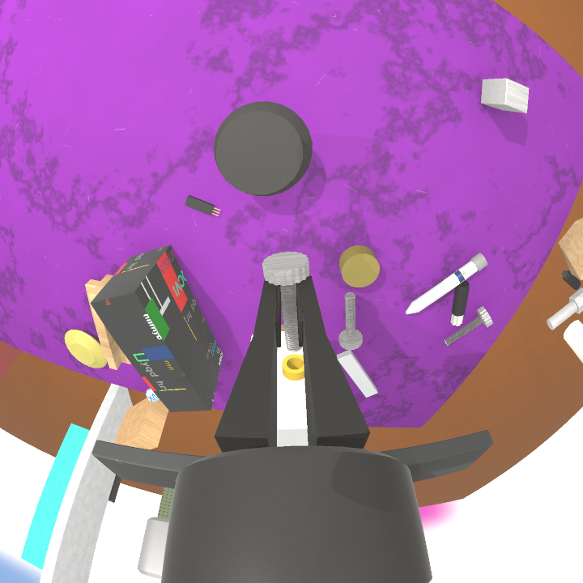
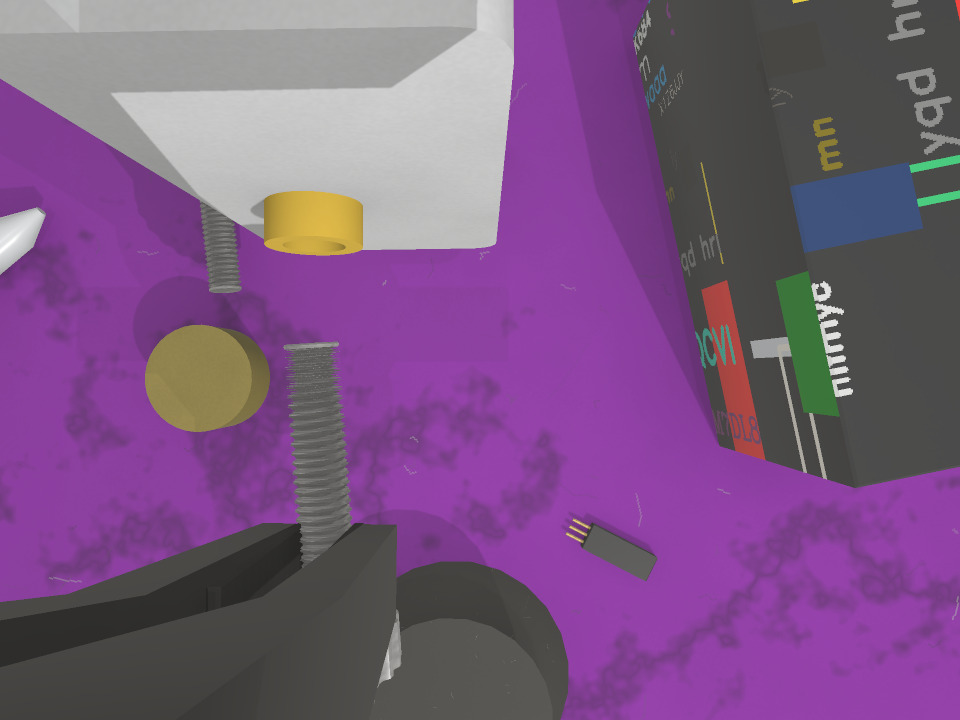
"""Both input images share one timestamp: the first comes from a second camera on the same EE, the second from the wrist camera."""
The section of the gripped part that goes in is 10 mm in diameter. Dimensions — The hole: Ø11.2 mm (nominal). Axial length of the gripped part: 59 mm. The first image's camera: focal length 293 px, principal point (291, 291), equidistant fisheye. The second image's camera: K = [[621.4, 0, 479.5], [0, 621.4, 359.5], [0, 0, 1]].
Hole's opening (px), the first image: (295, 363)
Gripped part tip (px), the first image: (294, 346)
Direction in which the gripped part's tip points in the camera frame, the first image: [0.09, 0.86, 0.51]
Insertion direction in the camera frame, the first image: [0.03, 0.83, 0.55]
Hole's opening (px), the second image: (314, 246)
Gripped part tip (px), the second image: (311, 343)
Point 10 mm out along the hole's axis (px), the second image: (315, 300)
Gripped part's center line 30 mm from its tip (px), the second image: (323, 509)
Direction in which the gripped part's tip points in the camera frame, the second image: [-0.07, -1.00, -0.03]
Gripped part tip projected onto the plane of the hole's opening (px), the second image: (310, 243)
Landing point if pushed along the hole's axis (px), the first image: (295, 366)

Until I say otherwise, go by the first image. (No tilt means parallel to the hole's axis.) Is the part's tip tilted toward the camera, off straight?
Yes.

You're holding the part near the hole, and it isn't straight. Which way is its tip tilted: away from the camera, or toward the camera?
toward

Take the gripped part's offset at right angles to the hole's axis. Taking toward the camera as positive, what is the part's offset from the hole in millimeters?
2.3 mm

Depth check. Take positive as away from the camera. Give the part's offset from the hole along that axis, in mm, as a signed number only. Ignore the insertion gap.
-2.3

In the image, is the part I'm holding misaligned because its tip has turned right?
Yes

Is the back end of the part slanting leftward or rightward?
It slants leftward.
